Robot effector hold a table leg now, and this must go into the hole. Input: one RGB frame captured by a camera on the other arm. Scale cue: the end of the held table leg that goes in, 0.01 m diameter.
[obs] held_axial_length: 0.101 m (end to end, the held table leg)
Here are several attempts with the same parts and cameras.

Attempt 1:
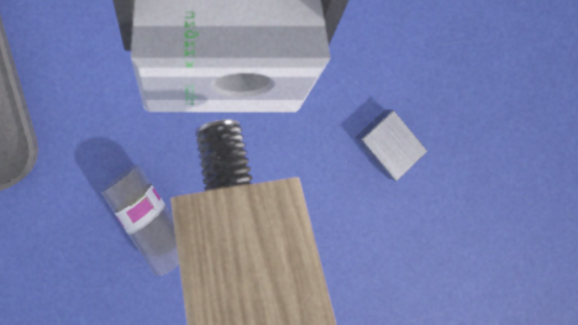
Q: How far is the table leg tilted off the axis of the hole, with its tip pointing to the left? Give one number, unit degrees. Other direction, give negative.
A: 9

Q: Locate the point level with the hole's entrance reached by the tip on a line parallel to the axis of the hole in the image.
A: (216, 95)

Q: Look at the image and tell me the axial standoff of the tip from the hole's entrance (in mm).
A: 7.1 mm

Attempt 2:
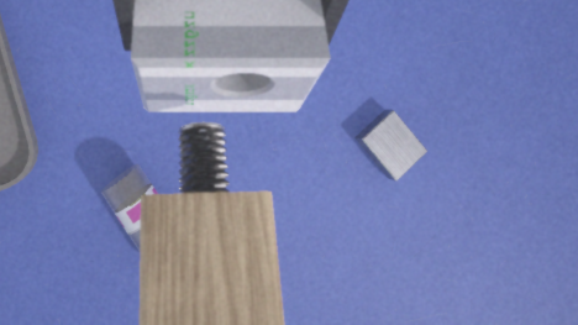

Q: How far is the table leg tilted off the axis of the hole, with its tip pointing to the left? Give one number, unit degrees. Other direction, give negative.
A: 2

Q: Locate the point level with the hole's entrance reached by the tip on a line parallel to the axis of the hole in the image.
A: (201, 94)

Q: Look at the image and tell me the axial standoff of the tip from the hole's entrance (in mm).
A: 7.4 mm

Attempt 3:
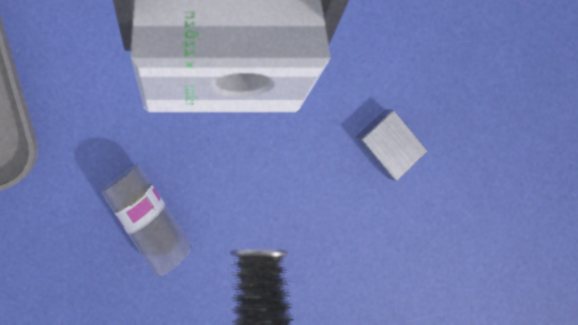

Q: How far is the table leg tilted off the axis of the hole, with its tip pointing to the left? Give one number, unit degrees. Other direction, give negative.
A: 0

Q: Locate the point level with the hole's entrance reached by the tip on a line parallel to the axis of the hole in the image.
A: (247, 81)

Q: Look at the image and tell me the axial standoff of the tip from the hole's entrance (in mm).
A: 29.9 mm

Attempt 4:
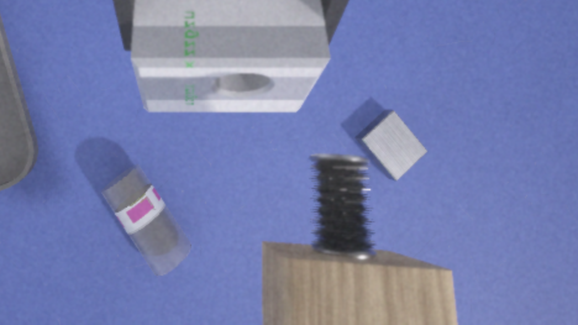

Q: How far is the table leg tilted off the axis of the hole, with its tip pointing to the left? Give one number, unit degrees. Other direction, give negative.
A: -6

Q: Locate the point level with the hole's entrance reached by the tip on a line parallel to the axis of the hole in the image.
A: (323, 64)

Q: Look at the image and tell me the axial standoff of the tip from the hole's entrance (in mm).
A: 16.7 mm

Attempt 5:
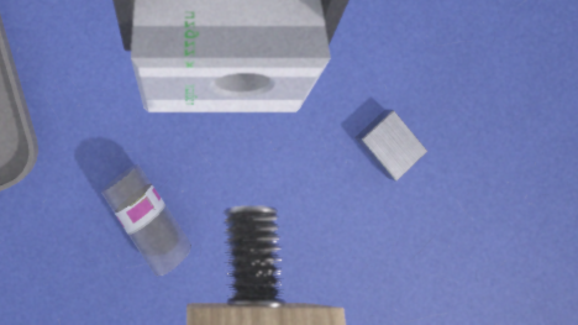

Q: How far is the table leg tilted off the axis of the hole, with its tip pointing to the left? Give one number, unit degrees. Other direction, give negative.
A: 0

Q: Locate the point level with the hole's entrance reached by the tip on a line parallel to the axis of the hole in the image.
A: (242, 85)

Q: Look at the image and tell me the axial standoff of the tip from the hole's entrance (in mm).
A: 23.4 mm

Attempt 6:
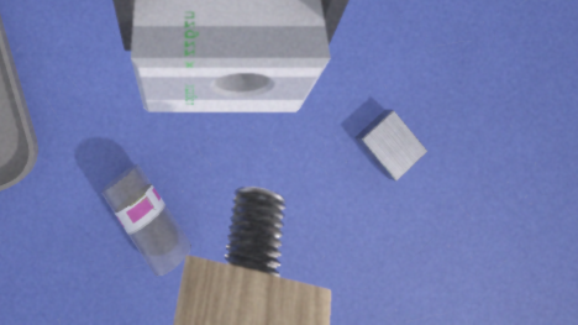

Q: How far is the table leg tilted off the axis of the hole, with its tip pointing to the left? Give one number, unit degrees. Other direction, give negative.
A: -11

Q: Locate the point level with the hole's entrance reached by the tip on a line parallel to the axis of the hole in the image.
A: (252, 93)

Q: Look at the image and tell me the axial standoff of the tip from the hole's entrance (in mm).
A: 20.3 mm
